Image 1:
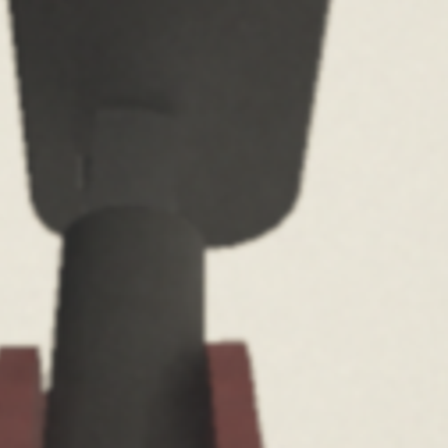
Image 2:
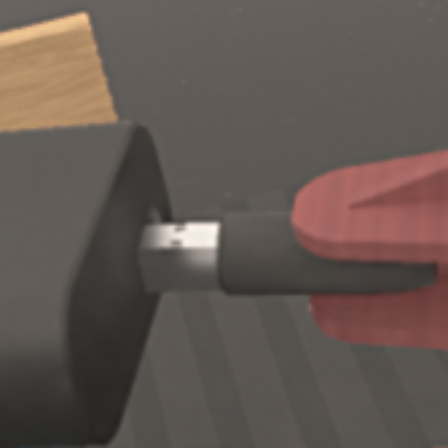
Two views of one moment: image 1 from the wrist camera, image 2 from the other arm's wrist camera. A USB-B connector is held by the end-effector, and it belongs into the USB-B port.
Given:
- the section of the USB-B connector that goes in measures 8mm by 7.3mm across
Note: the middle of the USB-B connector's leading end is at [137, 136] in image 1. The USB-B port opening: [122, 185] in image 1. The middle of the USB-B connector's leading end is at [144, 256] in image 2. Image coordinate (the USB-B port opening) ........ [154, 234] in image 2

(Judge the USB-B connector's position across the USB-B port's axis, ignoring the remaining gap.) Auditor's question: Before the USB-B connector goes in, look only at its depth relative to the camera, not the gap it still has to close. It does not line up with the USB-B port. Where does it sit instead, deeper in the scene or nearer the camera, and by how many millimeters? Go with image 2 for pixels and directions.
Nearer the camera, 6.9 mm
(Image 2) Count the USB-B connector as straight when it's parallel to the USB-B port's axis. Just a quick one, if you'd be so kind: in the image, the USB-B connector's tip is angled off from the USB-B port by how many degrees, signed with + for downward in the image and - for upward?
-3°
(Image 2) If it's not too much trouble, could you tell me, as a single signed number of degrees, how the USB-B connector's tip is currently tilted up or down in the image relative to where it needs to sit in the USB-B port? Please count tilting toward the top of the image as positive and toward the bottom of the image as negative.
+3°
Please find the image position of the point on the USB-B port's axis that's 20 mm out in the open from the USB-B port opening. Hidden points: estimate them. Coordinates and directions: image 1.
[126, 367]
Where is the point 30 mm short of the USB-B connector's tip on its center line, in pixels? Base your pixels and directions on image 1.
[124, 436]
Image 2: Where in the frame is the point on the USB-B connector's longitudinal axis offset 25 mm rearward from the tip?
[310, 253]
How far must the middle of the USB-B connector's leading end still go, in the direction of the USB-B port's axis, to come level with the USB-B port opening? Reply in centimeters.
0.04 cm
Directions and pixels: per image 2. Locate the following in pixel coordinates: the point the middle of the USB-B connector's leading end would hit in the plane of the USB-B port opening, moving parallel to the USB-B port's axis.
[142, 256]
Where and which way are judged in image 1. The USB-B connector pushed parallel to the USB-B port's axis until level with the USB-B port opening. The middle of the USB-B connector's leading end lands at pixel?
[137, 133]
